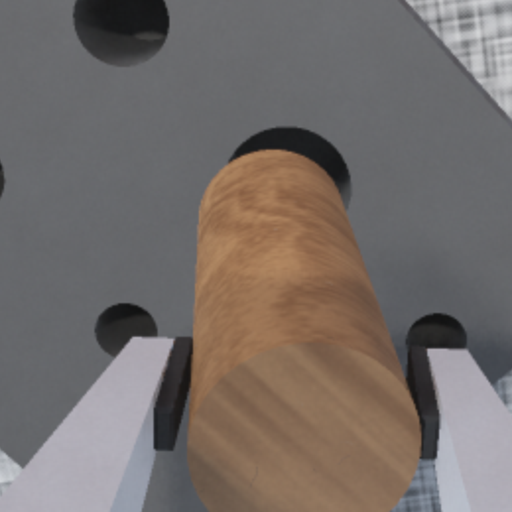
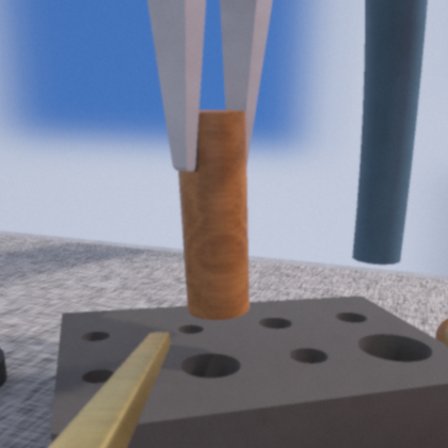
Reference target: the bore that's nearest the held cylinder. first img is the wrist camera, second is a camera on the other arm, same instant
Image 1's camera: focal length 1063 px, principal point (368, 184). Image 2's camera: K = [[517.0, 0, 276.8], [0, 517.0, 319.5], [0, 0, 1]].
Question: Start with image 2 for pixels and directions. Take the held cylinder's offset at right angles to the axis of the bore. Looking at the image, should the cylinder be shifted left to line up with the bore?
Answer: Yes
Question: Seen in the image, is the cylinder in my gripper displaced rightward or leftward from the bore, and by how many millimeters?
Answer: Rightward, 2.9 mm
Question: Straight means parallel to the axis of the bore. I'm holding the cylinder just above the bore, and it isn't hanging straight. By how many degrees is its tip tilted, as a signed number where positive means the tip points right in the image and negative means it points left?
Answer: 3°
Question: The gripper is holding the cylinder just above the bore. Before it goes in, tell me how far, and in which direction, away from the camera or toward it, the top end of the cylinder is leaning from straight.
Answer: 5 degrees, toward the camera
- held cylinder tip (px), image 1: (272, 219)
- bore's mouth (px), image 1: (287, 189)
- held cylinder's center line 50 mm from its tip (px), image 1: (291, 351)
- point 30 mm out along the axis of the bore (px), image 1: (281, 243)
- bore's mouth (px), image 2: (211, 365)
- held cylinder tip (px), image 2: (218, 307)
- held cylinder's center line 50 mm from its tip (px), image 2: (213, 179)
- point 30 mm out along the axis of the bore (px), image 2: (211, 295)
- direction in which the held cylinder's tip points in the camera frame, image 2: [-0.01, 0.91, 0.41]
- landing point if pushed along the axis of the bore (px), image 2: (218, 364)
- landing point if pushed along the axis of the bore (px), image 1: (278, 177)
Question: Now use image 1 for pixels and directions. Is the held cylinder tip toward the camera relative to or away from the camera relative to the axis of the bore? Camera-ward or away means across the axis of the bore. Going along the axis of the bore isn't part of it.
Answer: toward
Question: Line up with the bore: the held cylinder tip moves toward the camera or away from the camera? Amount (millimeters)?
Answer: away, 2.1 mm
